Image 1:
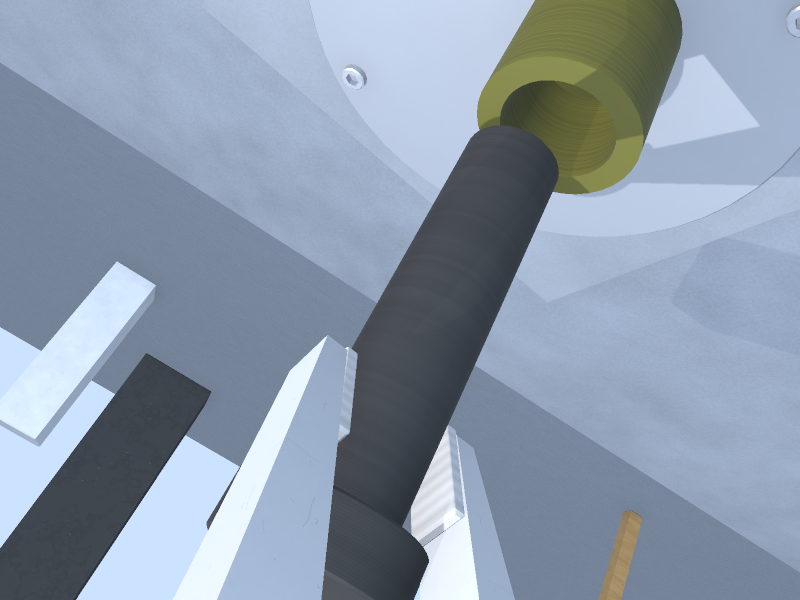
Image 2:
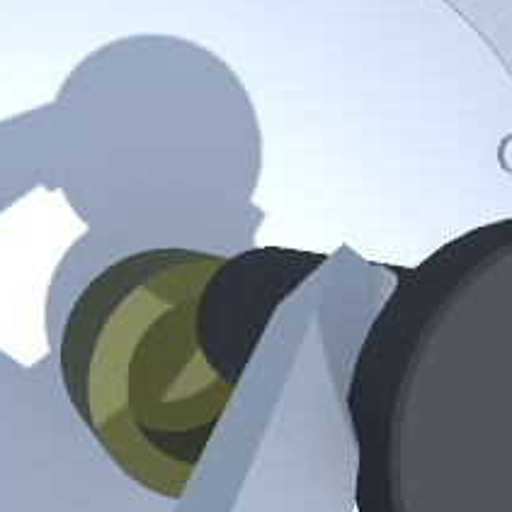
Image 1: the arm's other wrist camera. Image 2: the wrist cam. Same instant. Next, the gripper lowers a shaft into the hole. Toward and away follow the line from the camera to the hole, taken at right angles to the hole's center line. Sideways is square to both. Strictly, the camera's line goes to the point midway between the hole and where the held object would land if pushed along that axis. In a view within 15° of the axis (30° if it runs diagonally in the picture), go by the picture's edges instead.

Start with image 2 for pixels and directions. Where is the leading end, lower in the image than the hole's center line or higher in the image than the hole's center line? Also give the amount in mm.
Higher, 10 mm
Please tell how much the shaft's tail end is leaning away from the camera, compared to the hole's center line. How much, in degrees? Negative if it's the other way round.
0
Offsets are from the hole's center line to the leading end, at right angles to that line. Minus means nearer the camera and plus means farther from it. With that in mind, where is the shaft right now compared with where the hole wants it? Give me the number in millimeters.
+2 mm
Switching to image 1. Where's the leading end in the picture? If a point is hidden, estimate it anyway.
[514, 158]
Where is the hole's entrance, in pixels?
[556, 131]
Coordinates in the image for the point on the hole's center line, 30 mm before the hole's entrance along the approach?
[502, 244]
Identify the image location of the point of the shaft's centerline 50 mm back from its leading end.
[413, 356]
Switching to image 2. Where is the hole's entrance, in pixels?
[214, 380]
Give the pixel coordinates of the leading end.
[265, 318]
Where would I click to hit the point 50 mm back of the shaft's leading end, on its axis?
[399, 367]
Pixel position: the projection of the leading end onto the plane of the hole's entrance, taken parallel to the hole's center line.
[262, 316]
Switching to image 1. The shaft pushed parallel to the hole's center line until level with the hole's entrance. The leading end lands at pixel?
[517, 151]
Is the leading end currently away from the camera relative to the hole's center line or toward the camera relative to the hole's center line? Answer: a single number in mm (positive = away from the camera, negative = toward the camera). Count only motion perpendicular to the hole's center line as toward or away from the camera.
+9
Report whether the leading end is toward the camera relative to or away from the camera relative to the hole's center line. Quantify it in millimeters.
Away, 9 mm
